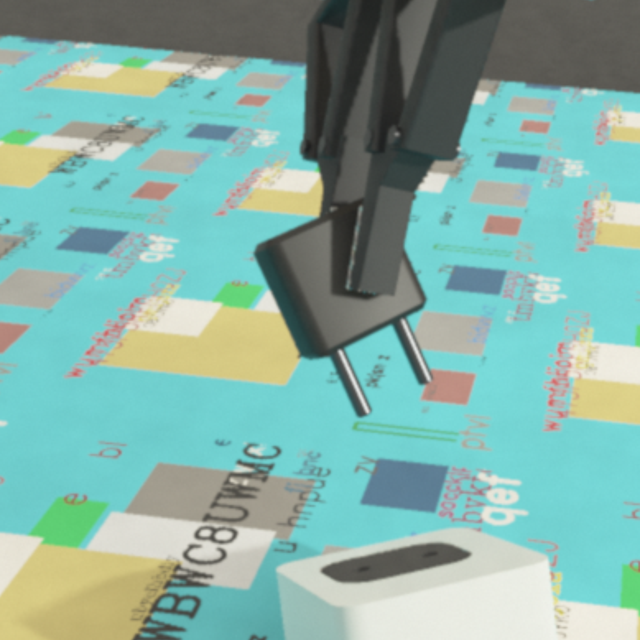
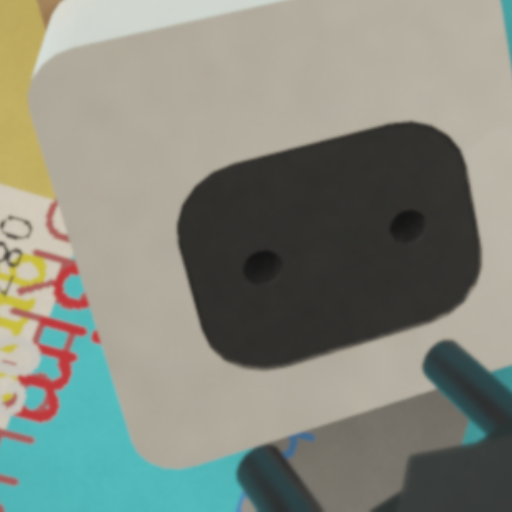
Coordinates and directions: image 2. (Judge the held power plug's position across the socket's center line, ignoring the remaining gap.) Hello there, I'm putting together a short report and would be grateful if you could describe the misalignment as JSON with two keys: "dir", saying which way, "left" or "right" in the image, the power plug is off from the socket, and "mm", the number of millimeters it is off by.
{"dir": "left", "mm": 3.3}

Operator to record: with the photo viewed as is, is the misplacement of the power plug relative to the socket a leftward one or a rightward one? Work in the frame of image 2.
Leftward

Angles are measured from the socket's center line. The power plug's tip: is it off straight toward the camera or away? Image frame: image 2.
Toward, by 4.2°.

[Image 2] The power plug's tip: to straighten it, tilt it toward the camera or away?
Away, by 4.2°.

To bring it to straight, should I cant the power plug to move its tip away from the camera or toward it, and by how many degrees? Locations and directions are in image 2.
Tip away from the camera, 4.2°

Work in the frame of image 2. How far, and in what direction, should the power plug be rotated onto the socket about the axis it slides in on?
3.1 degrees clockwise

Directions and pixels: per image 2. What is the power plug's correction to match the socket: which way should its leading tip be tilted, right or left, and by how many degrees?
Right, 16.8 degrees

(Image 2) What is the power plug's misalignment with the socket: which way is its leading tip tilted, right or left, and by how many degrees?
Left, 16.8 degrees

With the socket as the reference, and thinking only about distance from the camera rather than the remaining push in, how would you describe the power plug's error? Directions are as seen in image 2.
Closer to the camera than the target

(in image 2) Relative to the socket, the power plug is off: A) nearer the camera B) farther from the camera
A

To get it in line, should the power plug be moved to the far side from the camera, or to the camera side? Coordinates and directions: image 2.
To the far side from the camera, 6.3 mm.
